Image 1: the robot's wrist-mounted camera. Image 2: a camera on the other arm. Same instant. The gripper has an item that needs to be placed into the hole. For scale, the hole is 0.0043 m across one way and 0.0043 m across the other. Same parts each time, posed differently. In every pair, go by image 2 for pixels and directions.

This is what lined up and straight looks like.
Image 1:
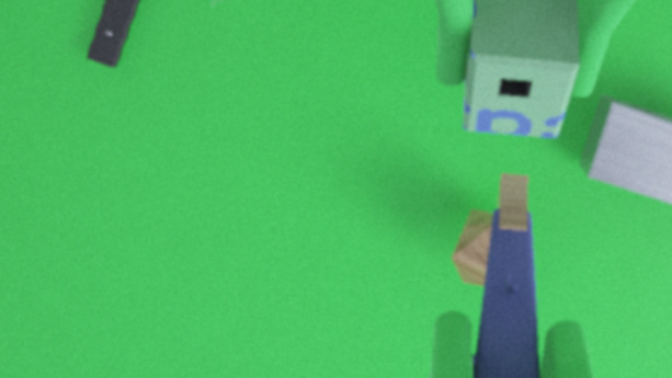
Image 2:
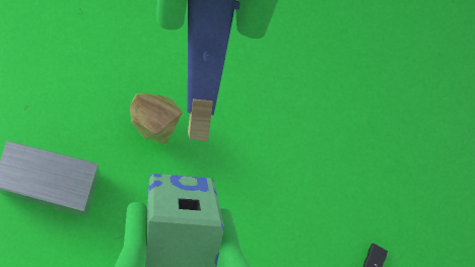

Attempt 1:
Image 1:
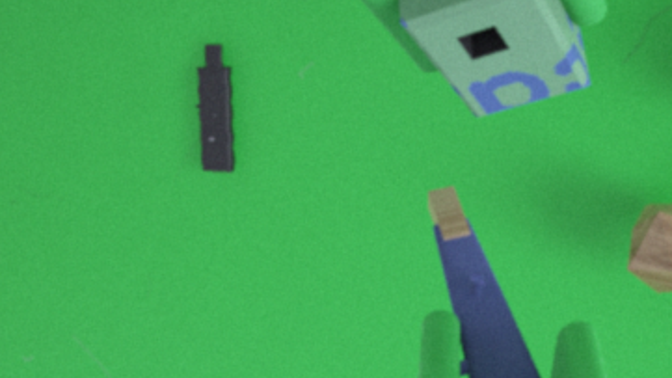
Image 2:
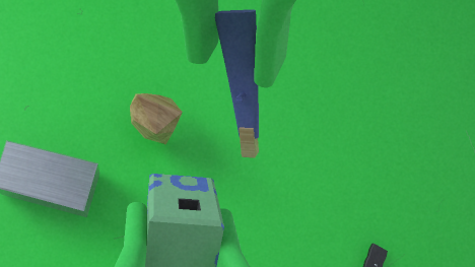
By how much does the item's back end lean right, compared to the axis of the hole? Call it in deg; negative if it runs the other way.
-13
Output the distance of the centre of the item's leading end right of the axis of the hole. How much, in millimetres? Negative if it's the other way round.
12
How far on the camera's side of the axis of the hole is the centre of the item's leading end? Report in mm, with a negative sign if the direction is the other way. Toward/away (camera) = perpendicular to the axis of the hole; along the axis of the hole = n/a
-31
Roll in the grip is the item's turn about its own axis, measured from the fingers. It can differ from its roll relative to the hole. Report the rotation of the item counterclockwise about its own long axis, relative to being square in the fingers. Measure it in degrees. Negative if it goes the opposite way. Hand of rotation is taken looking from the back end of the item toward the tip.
2
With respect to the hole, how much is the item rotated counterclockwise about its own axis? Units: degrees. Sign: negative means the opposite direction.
-26
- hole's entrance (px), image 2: (189, 204)
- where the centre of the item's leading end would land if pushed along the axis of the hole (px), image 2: (249, 157)

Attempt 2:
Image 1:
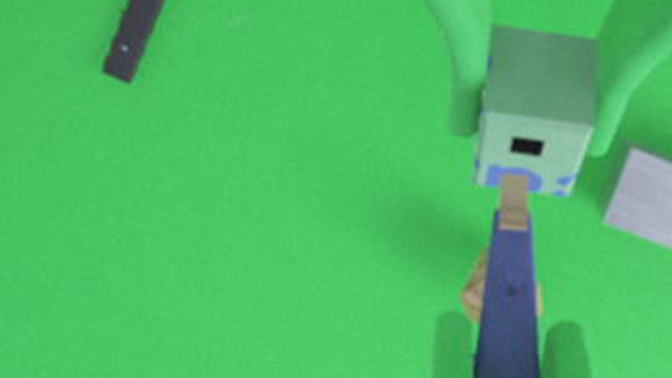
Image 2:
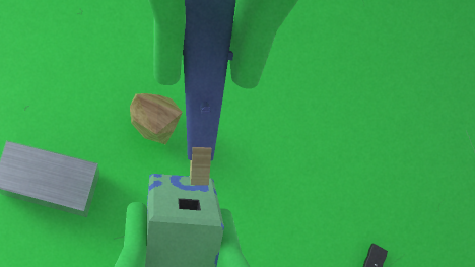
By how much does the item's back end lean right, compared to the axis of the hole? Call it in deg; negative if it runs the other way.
-3
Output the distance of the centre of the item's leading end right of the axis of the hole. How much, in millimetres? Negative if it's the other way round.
1
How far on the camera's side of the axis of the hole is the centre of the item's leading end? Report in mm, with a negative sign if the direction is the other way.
-1
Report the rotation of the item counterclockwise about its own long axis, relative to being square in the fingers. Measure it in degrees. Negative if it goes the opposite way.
0
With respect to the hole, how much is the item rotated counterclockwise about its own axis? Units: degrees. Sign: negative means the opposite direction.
0
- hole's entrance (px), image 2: (189, 204)
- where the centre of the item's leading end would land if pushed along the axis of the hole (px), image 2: (195, 203)

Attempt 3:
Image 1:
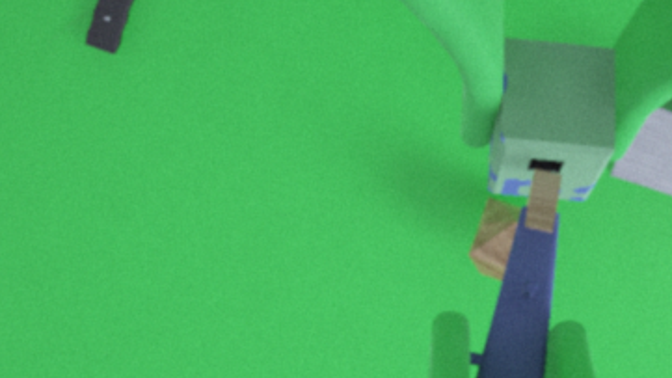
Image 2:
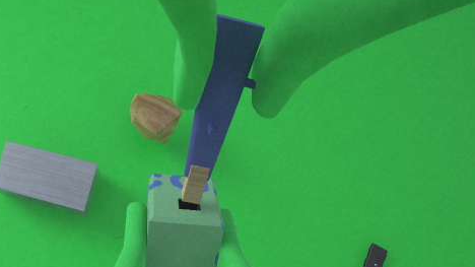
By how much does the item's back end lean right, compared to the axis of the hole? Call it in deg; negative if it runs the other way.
7
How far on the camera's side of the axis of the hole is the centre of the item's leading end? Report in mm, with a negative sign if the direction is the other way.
1
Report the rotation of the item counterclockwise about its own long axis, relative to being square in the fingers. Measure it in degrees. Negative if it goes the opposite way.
0
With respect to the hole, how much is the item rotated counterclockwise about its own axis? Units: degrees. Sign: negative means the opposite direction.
0
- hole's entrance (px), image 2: (189, 204)
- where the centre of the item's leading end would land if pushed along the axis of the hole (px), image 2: (189, 206)
